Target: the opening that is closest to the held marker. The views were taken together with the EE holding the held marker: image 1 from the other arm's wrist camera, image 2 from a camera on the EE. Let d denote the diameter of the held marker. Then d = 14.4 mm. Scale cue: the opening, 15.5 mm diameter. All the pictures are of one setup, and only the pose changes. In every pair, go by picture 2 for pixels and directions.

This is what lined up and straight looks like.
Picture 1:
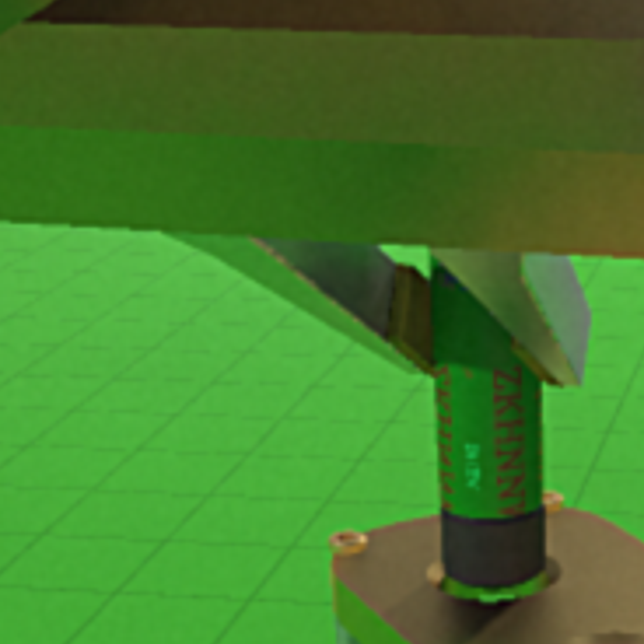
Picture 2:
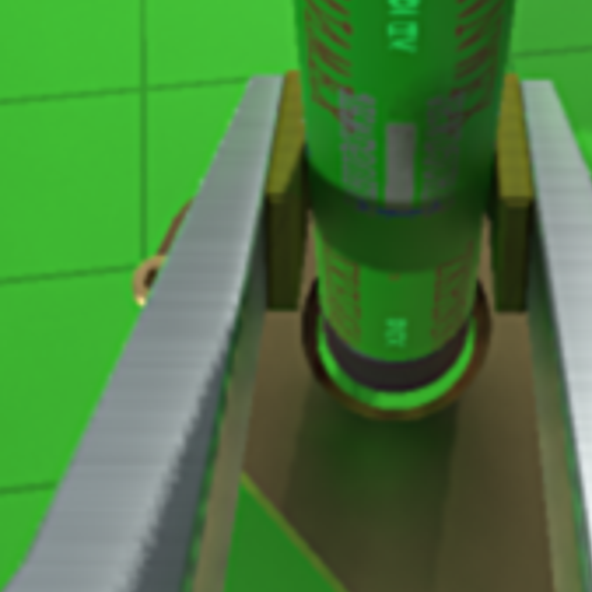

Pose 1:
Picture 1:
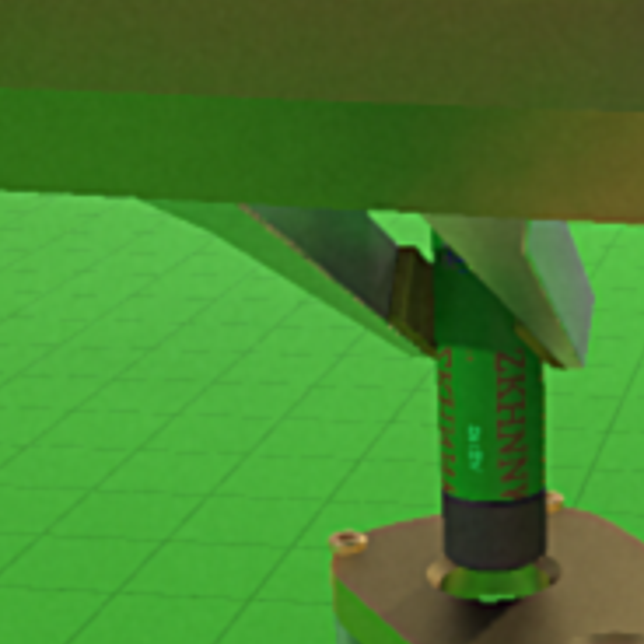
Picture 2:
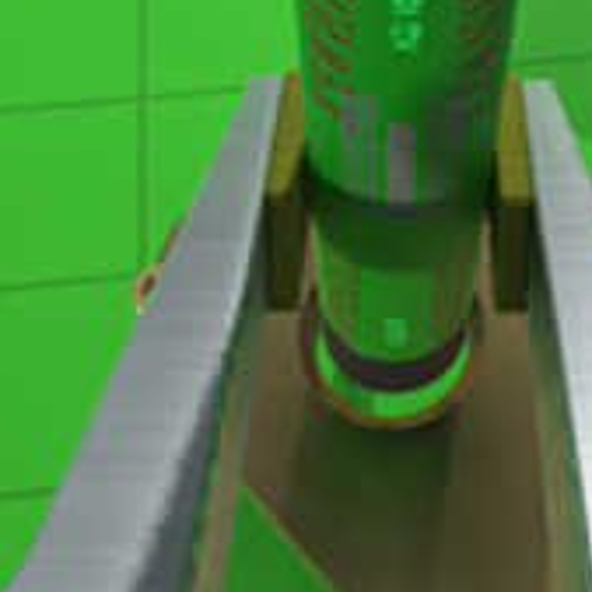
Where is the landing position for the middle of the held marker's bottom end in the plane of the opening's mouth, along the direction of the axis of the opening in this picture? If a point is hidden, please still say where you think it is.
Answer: (394, 332)
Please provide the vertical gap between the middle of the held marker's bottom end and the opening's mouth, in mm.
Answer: 2.6
